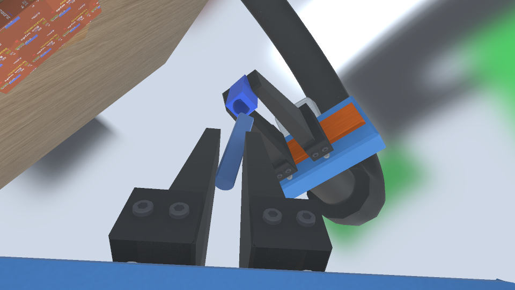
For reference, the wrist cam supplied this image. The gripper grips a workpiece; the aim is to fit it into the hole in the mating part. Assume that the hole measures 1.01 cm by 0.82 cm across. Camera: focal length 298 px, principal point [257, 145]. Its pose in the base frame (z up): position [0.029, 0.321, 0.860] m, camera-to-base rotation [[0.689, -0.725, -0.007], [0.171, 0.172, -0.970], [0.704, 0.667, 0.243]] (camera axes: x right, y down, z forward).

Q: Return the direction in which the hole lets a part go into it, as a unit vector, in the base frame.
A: [0.38, -0.92, -0.12]

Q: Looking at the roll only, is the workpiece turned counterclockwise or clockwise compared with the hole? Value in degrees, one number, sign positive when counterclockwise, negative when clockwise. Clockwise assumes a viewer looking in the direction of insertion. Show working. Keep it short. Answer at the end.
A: Across its tip, its midline runs from [239, 115] to [252, 121]
Matched to the hole, that would run from [240, 113] to [250, 123]
So it's rolled about 24° counterclockwise
=> 24

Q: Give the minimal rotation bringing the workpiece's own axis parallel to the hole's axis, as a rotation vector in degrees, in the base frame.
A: [0, 2, -10]

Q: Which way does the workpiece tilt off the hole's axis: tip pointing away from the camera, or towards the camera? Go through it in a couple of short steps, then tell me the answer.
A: Tip at [245, 118]
50 mm back along its center line: [223, 183]
If it were straight, that would be at [239, 173]
The difference has a component of 13.1 px away from the camera
At about 1.97 px/mm, that's 13.1 / 1.97 = 6.6 mm
Its back end leans asin(6.6 / 50) = 8° that way, so its tip points towards the camera
=> towards

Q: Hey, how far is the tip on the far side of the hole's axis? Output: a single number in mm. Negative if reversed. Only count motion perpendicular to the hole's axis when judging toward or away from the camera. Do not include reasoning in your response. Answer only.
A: 0.8

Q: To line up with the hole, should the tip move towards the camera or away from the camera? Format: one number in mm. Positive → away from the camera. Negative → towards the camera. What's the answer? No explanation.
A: -0.8

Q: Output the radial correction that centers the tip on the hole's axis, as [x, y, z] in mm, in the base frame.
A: [-1.4, -0.2, -3.2]

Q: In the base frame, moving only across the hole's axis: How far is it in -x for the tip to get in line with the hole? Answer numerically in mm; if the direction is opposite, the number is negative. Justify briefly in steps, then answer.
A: Move right ≈ -3.4 mm, along [0.58, 0.13, 0.80]
Move away from the camera ≈ -0.8 mm, along [-0.72, -0.38, 0.58]
x: -3.4 × 0.58 + -0.8 × -0.72 = -1.4 mm
=> 1.4

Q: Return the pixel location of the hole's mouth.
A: [241, 107]

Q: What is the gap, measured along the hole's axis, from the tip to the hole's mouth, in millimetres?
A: 11.7 mm

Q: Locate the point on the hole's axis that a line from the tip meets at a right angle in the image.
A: [239, 115]

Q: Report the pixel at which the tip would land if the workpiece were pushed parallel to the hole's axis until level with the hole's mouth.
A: [247, 109]
